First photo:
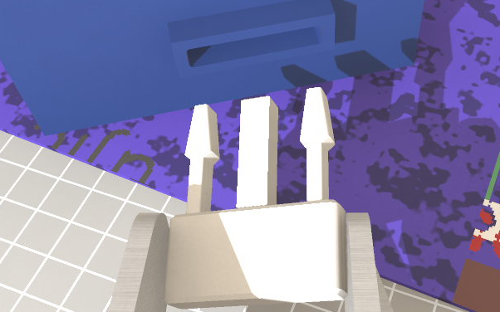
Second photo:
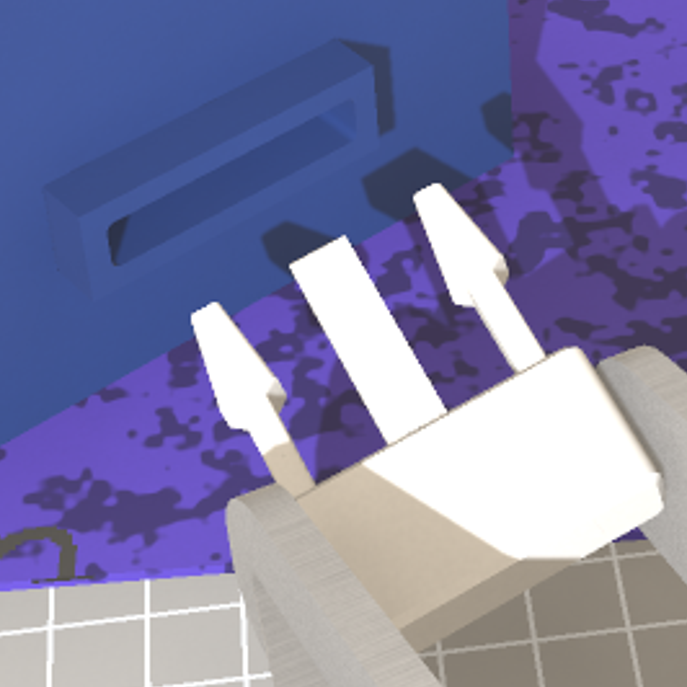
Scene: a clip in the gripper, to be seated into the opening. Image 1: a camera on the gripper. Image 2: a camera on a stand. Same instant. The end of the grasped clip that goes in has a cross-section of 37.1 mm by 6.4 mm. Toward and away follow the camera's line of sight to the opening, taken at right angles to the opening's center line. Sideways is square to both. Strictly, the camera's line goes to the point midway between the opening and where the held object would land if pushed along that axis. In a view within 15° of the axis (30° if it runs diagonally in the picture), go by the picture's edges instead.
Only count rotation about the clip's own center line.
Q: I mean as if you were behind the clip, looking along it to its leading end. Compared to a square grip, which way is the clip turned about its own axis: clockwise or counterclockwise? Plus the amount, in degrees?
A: counterclockwise, 17 degrees
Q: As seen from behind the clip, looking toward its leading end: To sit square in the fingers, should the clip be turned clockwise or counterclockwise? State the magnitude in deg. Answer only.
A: clockwise, 17 degrees
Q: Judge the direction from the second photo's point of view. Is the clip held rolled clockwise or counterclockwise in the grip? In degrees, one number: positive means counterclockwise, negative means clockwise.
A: 17
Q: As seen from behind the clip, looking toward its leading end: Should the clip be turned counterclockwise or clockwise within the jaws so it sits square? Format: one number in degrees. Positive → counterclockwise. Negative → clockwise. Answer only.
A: -17
